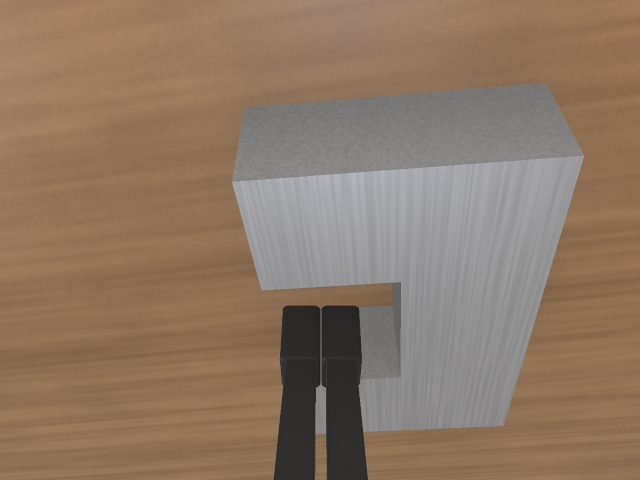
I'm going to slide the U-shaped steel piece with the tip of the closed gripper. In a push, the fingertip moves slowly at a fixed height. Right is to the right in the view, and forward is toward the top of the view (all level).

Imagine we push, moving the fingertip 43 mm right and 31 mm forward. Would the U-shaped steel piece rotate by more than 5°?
Yes
